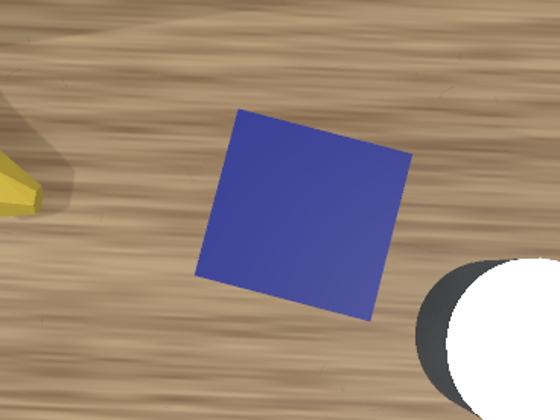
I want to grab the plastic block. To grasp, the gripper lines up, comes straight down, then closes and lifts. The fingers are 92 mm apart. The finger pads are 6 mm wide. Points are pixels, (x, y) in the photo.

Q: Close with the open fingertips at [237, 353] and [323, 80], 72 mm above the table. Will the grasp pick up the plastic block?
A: No
